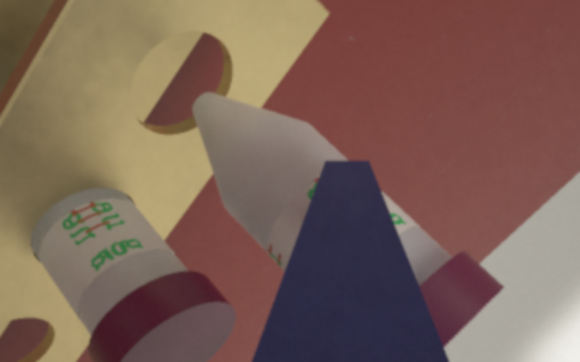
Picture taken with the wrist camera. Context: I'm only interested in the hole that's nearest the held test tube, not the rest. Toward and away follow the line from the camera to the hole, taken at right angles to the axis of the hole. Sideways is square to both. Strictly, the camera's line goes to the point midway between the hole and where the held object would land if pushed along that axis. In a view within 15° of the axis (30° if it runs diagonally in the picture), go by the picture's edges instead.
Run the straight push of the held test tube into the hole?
Not yet. Swing the held test tube's tail end 7 degrees toward the viewer, pivoting on its tip. Then guide it straight in.
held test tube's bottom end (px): (204, 104)
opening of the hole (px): (184, 86)
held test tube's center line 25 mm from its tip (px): (307, 206)
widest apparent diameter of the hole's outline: 115 px
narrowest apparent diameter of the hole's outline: 89 px
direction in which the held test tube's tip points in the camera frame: [-0.69, -0.69, 0.24]
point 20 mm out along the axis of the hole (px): (256, 159)
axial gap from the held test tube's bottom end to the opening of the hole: 5.4 mm
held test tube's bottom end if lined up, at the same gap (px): (203, 104)
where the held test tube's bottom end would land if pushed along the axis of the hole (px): (185, 85)
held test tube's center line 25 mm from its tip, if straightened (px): (300, 201)
